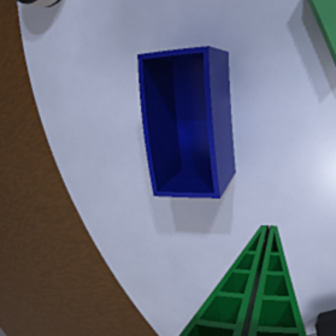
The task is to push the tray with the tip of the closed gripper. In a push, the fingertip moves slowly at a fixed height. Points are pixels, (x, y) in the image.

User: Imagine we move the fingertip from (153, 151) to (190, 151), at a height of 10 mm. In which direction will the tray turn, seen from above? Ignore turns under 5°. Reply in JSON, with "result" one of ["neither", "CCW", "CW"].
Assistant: {"result": "CCW"}
